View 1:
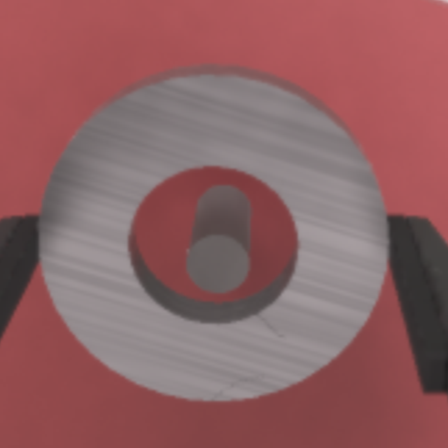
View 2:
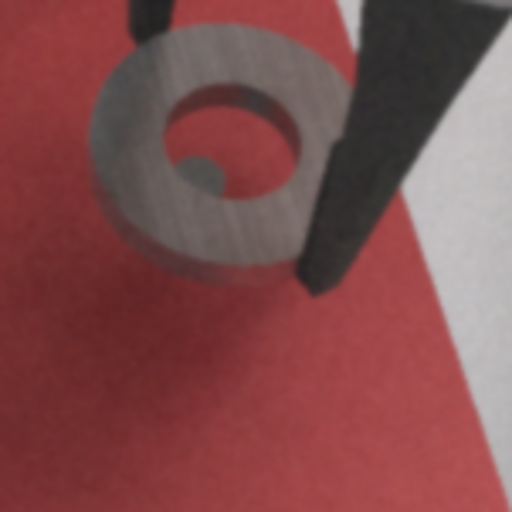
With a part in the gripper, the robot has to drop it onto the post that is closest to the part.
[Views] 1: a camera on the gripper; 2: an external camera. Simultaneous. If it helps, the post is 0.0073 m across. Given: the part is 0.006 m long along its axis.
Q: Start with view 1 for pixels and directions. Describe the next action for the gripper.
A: Move the part 4.5 mm further from the camera. Then guide it straight on.

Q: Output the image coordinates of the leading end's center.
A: (216, 228)

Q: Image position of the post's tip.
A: (217, 264)

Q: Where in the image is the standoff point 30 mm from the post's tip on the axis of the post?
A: (203, 386)

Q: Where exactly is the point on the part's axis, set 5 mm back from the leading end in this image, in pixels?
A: (214, 243)

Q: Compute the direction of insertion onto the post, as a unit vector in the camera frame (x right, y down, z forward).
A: [0.00, -0.35, 0.93]

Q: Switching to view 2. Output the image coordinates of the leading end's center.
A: (226, 164)

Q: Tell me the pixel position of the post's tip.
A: (198, 178)

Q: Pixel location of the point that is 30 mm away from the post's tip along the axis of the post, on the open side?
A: (228, 54)

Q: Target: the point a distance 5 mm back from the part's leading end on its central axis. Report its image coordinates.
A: (231, 144)

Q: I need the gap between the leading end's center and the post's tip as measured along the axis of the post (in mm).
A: 0.1

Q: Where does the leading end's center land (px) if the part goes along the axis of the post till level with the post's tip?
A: (226, 165)

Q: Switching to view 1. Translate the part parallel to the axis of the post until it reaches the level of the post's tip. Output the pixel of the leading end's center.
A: (216, 227)
